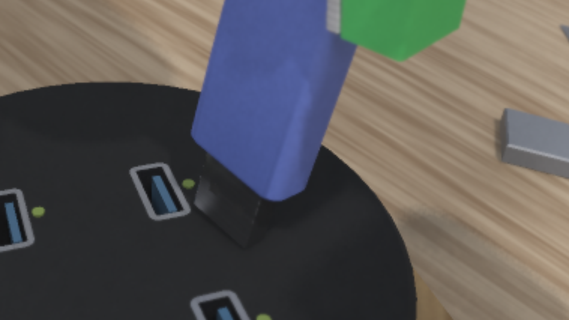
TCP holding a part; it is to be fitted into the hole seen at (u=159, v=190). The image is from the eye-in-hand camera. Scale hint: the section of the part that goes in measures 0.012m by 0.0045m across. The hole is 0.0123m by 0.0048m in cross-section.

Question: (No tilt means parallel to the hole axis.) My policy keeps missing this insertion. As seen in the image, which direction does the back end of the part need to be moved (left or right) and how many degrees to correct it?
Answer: Left, 9 degrees
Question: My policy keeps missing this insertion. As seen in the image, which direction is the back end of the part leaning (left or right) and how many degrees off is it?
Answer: Right, 9 degrees
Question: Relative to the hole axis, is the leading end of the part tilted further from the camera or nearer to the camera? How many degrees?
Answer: 0 degrees
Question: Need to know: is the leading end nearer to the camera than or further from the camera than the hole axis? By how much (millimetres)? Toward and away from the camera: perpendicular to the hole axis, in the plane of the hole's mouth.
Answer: 8.1 mm nearer
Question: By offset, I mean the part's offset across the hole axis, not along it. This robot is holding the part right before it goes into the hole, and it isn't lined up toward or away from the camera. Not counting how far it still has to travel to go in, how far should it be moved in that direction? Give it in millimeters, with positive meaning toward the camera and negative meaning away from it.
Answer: -8.1 mm
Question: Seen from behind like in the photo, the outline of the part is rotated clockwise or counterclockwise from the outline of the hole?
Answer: counterclockwise
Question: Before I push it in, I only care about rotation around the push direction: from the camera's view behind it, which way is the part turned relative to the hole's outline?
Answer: Counterclockwise
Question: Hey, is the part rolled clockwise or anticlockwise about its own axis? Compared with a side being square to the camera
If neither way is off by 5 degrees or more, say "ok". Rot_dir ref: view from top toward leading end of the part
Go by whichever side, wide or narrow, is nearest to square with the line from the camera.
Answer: Clockwise
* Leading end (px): [228, 221]
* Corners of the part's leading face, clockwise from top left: [192, 204], [213, 195], [264, 239], [244, 250]
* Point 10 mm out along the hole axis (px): [160, 140]
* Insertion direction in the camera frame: [-0.13, 0.76, 0.63]
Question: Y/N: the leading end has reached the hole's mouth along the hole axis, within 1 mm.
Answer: Yes
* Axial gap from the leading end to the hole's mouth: 0.9 mm
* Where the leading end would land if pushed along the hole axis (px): [227, 226]
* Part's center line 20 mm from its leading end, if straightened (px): [238, 114]
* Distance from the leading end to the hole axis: 14.0 mm
